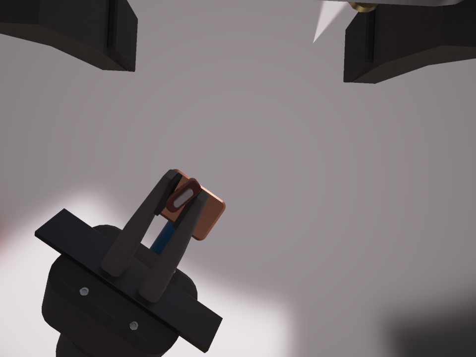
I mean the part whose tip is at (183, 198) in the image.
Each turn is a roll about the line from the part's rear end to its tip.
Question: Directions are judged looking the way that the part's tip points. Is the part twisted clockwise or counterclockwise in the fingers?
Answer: Counterclockwise

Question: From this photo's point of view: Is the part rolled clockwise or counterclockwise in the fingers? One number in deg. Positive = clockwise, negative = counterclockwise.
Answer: 14

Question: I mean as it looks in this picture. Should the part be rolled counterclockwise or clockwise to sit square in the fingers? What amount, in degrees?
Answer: 14° counterclockwise
